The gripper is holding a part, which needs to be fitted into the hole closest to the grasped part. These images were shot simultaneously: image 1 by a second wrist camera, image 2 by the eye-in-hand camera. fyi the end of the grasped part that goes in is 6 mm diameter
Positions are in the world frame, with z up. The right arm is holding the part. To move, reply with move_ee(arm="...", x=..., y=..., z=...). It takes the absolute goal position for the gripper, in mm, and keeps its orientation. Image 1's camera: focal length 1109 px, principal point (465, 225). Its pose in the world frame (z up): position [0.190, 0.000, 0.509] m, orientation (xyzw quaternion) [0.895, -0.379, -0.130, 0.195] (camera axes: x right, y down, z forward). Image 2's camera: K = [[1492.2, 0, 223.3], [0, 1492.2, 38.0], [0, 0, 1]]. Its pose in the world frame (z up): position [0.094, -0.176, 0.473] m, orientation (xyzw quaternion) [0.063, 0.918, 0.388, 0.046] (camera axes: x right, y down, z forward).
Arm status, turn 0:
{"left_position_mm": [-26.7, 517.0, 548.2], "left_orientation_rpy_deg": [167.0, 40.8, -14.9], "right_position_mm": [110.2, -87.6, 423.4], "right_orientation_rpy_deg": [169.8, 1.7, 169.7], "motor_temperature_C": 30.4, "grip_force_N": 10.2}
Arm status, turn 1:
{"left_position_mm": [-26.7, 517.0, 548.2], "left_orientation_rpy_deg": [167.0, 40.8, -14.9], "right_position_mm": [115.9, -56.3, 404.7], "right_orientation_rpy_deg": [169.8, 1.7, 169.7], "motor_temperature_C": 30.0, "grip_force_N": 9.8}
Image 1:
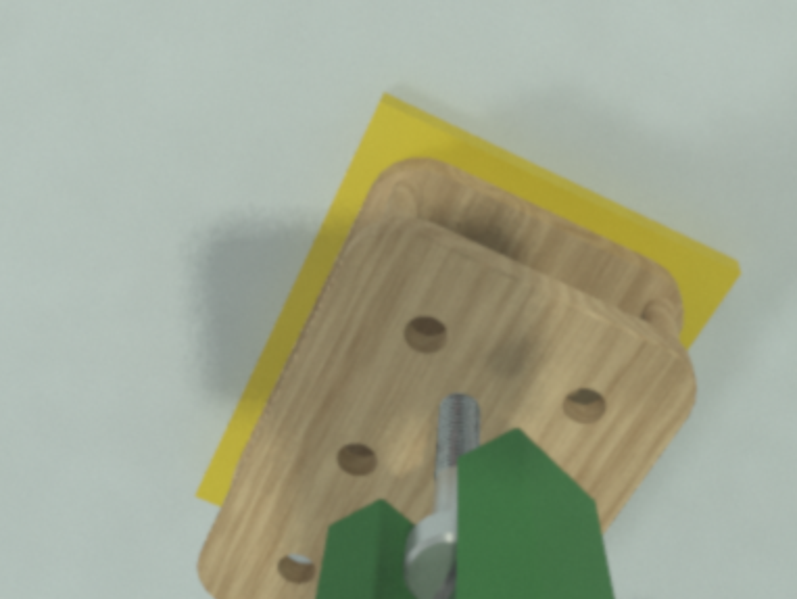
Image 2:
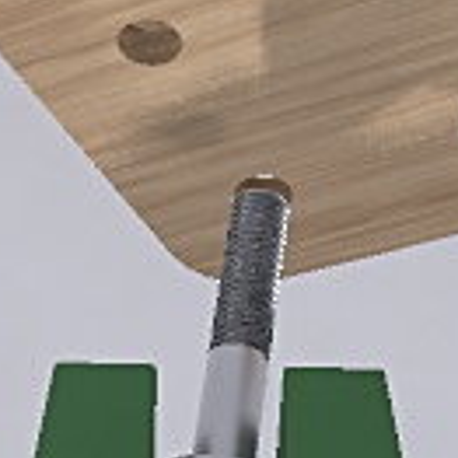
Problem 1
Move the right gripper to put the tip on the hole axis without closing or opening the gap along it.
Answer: move_ee(arm="right", x=117.0, y=-47.4, z=404.7)
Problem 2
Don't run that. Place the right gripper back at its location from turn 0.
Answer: move_ee(arm="right", x=110.2, y=-87.6, z=423.4)
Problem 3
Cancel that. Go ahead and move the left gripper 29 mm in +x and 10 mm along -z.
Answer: move_ee(arm="left", x=2.3, y=517.0, z=538.2)
